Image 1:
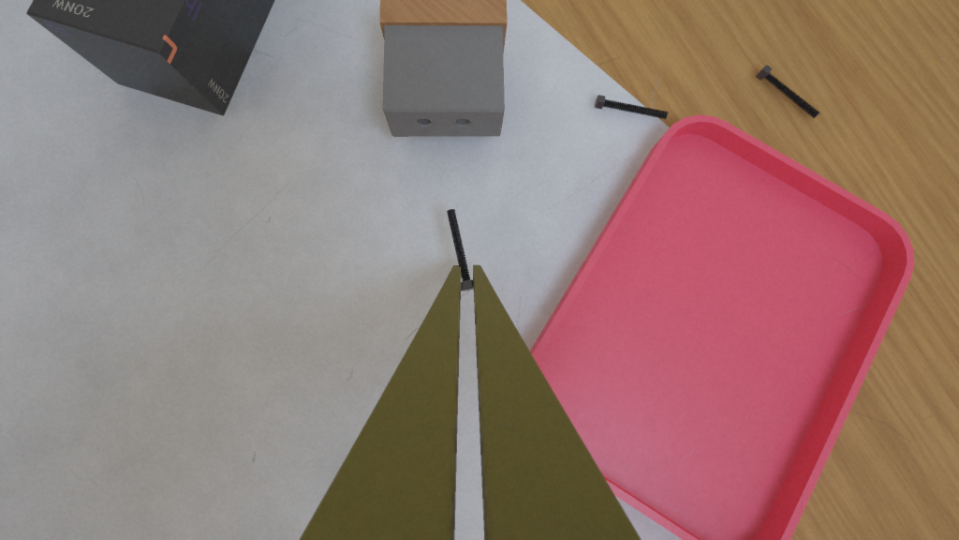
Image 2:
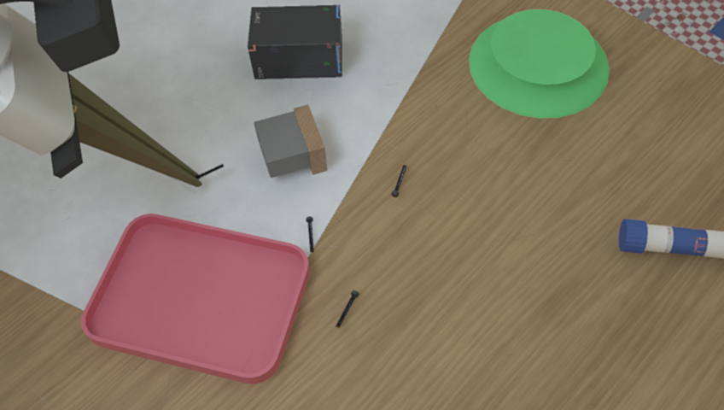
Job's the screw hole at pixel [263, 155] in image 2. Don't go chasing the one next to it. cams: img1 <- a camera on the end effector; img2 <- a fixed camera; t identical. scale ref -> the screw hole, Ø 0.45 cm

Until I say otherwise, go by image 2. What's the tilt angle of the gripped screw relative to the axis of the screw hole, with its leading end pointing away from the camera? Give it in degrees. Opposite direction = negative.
7.0
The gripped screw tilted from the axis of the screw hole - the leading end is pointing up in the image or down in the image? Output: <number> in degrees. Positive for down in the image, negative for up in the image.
-9.7
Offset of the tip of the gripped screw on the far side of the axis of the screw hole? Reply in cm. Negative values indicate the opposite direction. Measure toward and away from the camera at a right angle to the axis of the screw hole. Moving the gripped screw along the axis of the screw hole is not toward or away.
0.57
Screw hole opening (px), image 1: (462, 123)
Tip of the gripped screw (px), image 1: (450, 210)
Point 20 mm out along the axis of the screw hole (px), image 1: (463, 180)
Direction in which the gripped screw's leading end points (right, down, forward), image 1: [-0.22, -0.96, 0.16]
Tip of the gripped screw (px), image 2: (223, 165)
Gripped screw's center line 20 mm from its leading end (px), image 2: (197, 177)
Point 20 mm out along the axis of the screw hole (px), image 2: (235, 162)
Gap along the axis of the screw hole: 2.86 cm
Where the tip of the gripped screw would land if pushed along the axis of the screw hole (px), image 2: (262, 154)
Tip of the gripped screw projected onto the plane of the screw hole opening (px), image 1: (450, 128)
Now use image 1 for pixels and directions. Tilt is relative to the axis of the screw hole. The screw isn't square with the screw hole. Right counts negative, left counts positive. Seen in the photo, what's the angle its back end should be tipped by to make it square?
12.0°
